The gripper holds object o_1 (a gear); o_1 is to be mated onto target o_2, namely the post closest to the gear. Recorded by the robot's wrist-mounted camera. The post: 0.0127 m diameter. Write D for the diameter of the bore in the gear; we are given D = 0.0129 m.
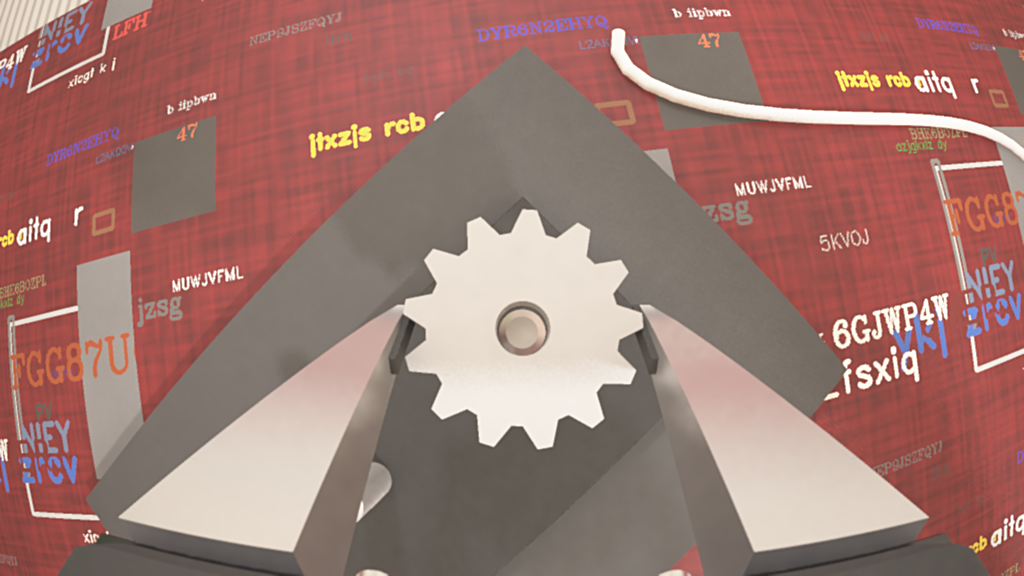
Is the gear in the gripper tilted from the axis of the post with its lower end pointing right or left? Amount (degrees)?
0°
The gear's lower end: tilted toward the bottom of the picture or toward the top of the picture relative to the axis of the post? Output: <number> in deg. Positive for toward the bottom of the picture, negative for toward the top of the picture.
0
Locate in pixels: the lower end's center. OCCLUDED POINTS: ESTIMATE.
(522, 330)
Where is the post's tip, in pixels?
(522, 332)
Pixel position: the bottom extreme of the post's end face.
(522, 348)
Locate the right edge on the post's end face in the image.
(538, 332)
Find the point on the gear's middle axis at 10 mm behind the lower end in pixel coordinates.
(522, 328)
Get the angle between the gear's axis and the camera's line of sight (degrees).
3
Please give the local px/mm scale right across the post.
3.7
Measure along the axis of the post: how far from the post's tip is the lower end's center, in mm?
Unclear when looking along the axis: about 0 to 11 mm. A look from the side would help.
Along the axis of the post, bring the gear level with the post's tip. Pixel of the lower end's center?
(522, 332)
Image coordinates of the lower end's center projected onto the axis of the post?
(522, 330)
